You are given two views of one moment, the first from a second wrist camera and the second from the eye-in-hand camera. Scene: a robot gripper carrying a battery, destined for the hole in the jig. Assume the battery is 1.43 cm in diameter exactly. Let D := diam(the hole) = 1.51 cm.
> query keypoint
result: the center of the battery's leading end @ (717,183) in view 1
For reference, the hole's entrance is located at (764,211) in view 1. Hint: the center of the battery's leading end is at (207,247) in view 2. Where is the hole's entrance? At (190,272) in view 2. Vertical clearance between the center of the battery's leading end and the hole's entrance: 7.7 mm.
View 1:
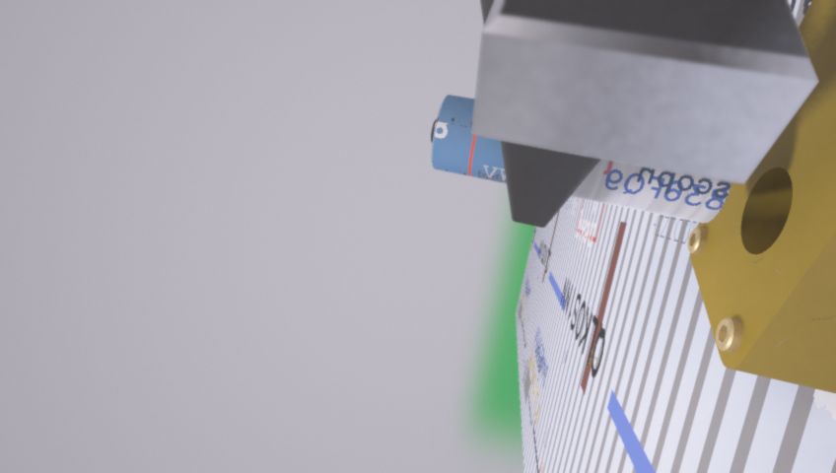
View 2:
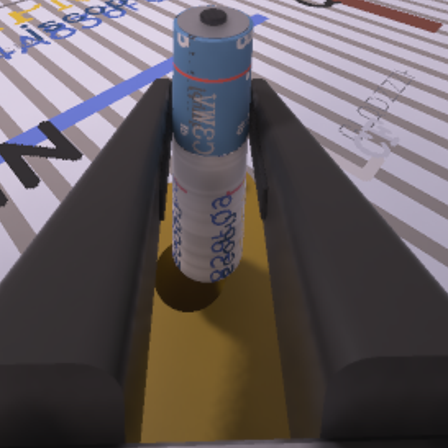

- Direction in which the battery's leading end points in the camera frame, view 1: [0.96, 0.22, -0.17]
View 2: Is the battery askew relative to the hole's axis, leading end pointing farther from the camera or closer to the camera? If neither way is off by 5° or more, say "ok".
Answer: ok
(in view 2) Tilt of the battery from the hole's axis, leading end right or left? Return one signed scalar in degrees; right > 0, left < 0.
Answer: -1
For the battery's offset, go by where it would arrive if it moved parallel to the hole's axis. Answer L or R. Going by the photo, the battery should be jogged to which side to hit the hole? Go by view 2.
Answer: L
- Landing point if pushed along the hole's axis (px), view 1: (764,192)
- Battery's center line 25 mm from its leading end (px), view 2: (210,141)
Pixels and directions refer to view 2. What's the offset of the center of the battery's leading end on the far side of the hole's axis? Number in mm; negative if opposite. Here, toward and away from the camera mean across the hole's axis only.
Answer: -1
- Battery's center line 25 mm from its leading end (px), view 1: (571,156)
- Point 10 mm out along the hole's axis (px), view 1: (702,199)
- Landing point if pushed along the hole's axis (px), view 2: (207,277)
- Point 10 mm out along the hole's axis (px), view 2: (189,233)
